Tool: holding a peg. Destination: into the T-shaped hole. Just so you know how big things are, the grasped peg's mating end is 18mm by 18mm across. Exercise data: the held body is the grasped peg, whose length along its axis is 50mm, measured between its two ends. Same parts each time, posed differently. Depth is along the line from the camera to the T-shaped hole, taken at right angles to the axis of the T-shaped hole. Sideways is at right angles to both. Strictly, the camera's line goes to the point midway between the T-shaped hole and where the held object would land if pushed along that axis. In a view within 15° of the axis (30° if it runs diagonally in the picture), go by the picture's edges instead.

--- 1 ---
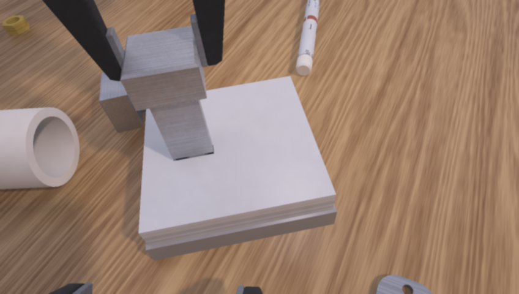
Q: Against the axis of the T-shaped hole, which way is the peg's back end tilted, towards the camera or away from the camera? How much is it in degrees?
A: 0 degrees

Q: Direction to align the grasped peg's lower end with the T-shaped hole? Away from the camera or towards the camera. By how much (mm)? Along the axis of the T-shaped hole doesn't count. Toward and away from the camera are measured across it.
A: 0.0 mm

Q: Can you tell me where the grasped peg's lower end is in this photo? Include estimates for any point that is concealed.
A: [192, 141]

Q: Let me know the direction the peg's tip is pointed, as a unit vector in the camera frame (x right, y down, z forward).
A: [0.07, 0.63, 0.77]

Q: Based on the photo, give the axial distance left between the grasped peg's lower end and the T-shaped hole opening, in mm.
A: 0.1 mm

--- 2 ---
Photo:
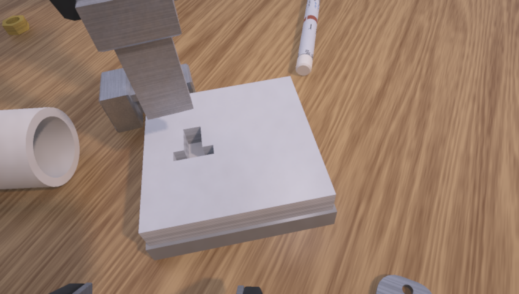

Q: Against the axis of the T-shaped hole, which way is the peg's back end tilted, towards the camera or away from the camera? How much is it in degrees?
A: 0 degrees

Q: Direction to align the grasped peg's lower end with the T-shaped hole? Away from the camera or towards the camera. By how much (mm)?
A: Towards, 3.8 mm

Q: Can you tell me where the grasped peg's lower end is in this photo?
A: [169, 101]

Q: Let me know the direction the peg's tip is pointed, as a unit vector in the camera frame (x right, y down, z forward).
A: [0.07, 0.63, 0.77]

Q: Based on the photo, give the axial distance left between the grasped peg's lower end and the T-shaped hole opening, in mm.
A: 23.6 mm

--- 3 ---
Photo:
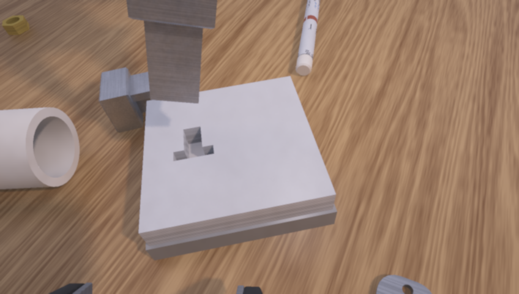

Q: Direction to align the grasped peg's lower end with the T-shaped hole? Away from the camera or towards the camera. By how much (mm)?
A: Towards, 4.6 mm

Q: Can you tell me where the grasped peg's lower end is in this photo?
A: [176, 88]

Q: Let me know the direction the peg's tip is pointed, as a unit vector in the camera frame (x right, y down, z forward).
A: [-0.18, 0.66, 0.73]

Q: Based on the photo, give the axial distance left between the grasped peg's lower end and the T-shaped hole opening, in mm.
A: 27.8 mm
